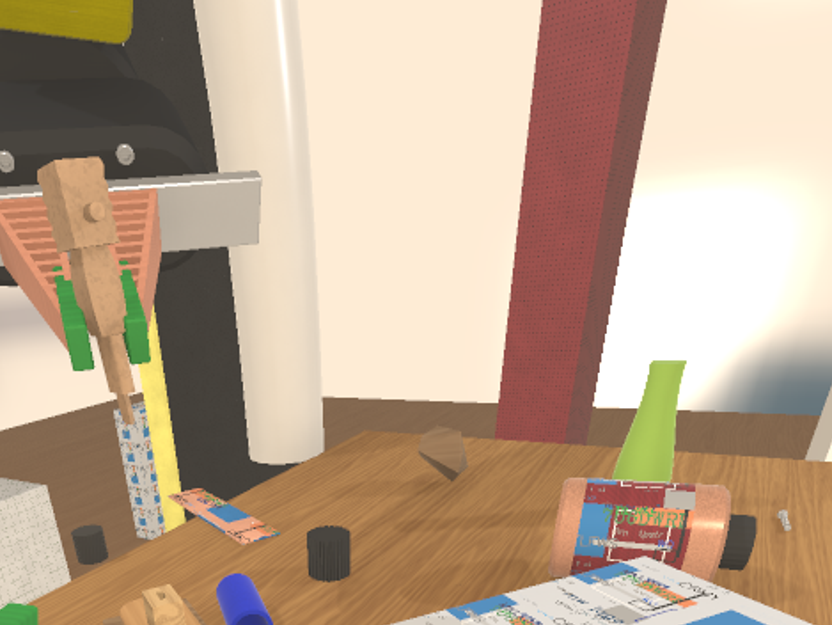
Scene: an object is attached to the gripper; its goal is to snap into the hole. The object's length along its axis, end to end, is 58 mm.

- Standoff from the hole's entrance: 53 mm

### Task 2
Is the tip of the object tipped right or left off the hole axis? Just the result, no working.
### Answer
Right

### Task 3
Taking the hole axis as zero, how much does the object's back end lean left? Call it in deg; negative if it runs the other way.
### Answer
3.4
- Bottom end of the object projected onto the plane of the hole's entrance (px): (160, 595)
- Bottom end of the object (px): (130, 423)
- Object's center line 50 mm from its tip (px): (77, 205)

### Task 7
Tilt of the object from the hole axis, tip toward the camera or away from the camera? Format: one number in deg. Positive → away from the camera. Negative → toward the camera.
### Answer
0.5
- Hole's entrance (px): (161, 595)

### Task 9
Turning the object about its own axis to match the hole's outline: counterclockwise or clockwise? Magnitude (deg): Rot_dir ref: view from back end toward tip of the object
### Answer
Can't tell exactly from this view: somewhere between 36.0° clockwise and 5.0° counterclockwise. I'd look again from closer, or from another side.
